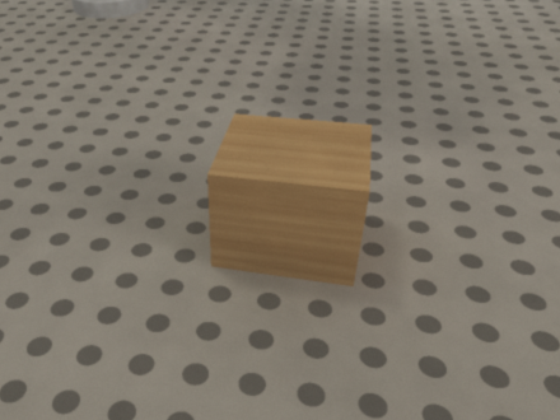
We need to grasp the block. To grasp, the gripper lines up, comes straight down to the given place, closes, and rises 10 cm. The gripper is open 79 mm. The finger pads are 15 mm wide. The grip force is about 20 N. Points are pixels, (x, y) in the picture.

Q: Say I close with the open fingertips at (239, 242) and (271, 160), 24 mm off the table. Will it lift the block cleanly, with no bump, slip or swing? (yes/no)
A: yes
